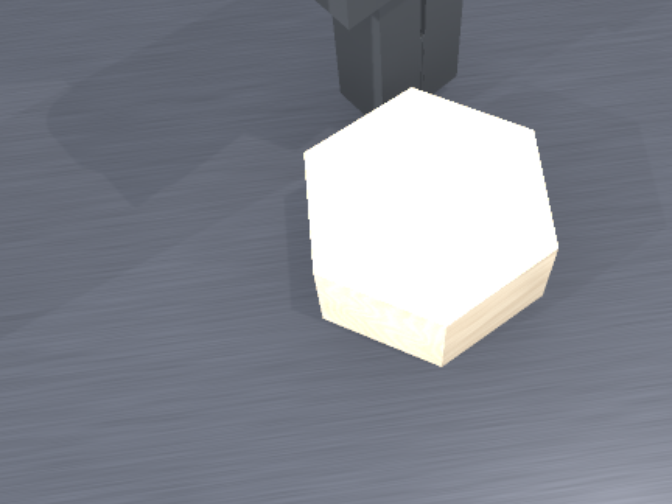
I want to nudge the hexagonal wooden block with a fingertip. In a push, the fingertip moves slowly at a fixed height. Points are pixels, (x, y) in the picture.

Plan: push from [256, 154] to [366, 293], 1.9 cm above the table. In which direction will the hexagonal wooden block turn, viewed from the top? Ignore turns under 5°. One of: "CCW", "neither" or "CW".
CCW
